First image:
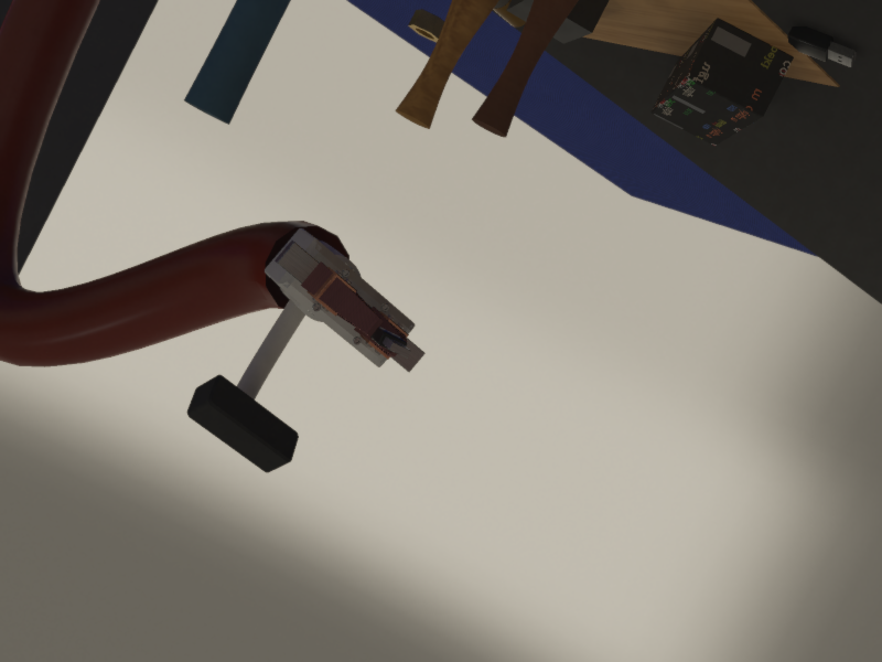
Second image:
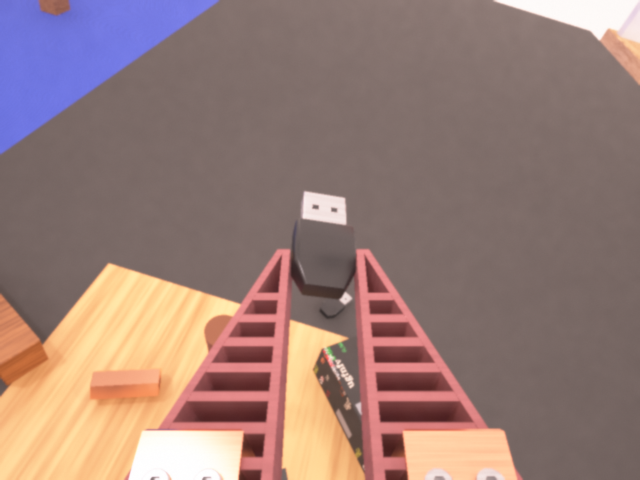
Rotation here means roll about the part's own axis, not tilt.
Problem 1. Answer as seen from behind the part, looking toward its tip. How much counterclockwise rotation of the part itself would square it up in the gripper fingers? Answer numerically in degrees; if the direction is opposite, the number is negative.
13
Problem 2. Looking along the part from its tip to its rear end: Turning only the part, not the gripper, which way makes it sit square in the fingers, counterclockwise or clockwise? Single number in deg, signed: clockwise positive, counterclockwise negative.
13
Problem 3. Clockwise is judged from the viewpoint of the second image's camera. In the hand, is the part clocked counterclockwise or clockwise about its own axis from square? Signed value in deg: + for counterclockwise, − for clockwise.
-13
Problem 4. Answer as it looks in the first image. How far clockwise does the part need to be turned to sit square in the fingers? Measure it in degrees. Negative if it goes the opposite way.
13
